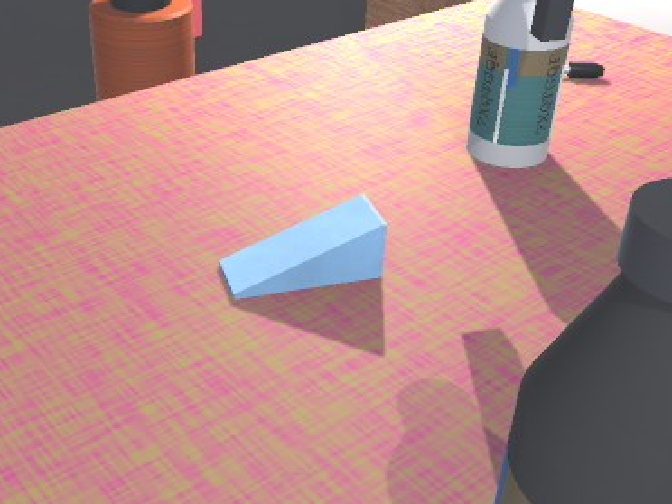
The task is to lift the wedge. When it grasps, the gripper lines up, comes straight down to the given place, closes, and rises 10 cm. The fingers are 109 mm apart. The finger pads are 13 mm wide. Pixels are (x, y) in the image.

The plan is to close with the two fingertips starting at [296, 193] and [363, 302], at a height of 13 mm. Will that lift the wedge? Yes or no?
Yes
